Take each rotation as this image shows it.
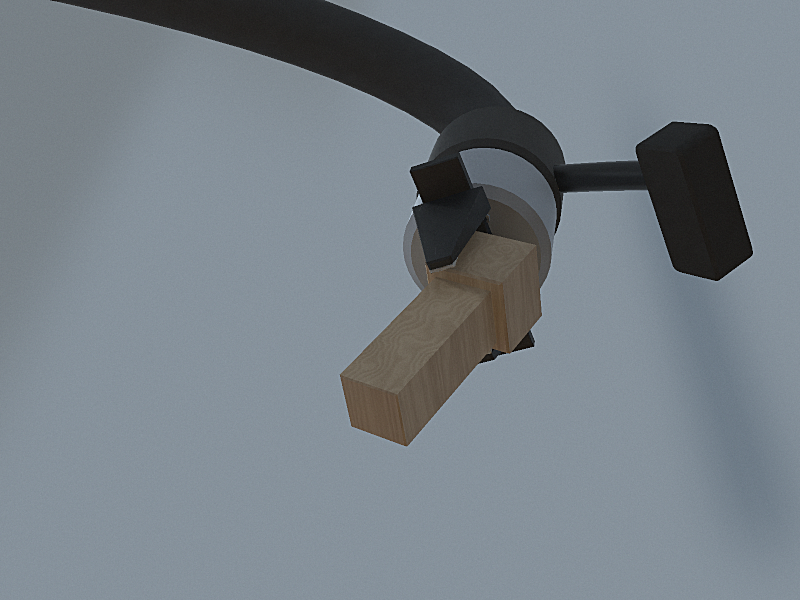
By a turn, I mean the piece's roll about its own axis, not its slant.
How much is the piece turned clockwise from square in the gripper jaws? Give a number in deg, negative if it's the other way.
17.2
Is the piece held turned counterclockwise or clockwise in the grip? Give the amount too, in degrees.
clockwise, 17.2°
